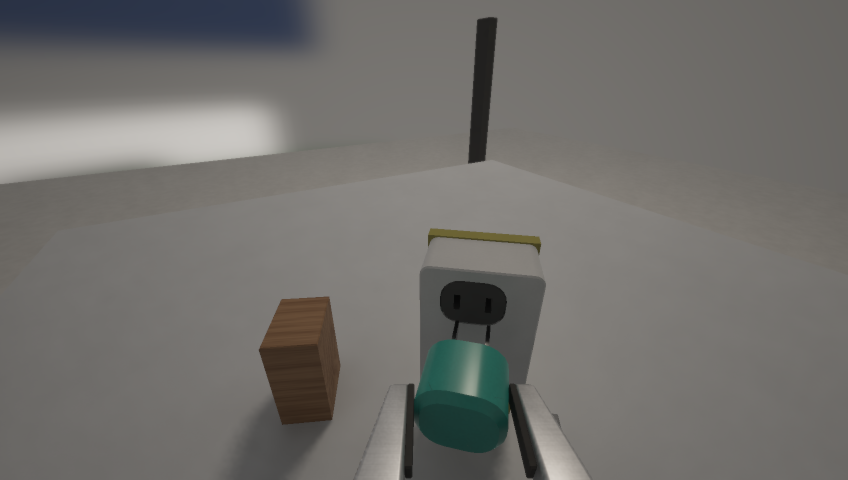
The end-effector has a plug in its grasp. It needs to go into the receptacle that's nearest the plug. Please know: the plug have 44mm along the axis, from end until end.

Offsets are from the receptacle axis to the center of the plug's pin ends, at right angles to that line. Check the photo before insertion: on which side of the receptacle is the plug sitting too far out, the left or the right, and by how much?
The right, 0.6 mm
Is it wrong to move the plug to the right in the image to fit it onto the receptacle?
Yes
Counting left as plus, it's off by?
-0.6 mm
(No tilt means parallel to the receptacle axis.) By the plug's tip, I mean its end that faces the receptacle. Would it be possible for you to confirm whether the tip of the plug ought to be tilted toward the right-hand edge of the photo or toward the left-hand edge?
It ought to be tilted toward the left-hand edge.
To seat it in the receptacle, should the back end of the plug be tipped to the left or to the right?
right
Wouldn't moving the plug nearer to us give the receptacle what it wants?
Yes
